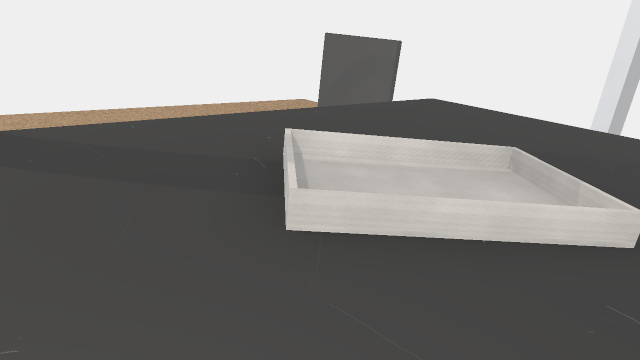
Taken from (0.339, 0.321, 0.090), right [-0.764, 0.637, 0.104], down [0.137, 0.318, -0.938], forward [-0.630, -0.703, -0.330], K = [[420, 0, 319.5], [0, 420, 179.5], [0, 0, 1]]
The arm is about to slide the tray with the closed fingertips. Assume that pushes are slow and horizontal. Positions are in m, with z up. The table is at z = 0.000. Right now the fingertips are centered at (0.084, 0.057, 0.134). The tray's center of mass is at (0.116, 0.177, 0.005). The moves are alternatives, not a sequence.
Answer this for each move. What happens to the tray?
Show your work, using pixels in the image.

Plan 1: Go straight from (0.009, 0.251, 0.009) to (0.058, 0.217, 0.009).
Center of mass: (428, 185)
Path: (612, 192) to (531, 186)
The line of the push goes through the center of mass.
That leaves almost no lever to turn it.
Answer: It slides along with almost no turn.

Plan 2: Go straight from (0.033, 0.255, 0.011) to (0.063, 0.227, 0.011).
Center of mass: (428, 185)
Path: (609, 197) to (544, 189)
The line of the push goes through the center of mass.
That leaves almost no lever to turn it.
Answer: It slides along with almost no turn.
